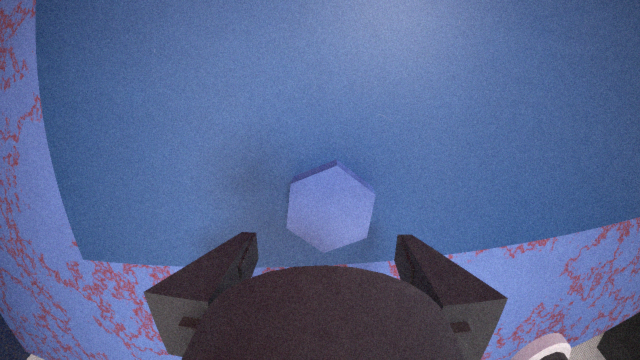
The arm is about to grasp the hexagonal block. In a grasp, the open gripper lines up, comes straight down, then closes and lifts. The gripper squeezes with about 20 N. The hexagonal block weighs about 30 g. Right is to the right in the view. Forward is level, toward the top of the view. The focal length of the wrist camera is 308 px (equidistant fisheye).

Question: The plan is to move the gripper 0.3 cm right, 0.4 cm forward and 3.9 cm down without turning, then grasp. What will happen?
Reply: It's held firmly, and lifts cleanly.

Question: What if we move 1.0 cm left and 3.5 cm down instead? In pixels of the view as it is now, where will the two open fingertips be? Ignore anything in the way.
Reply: [254, 217] and [370, 219]

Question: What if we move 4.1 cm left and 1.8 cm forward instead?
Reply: [182, 211] and [318, 216]

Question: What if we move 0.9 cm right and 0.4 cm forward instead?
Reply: [273, 239] and [412, 240]

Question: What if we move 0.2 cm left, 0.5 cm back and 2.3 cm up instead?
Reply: [245, 277] and [400, 280]

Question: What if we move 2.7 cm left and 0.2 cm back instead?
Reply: [210, 246] and [344, 251]

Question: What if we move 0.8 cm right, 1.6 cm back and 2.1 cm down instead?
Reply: [279, 250] and [398, 251]

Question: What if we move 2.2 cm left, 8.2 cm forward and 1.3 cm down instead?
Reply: [213, 88] and [358, 85]
